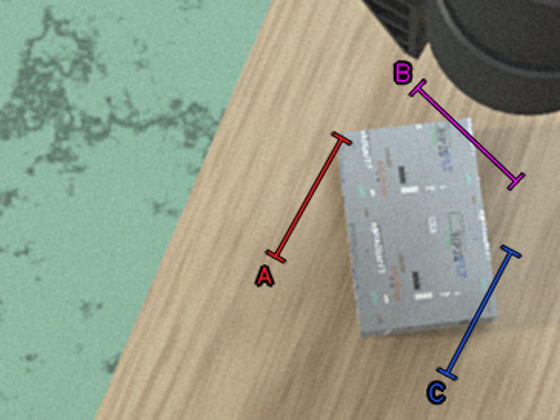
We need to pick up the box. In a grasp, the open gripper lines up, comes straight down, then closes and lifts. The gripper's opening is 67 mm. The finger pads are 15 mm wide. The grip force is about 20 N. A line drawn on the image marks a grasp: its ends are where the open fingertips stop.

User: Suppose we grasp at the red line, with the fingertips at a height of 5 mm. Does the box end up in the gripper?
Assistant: No
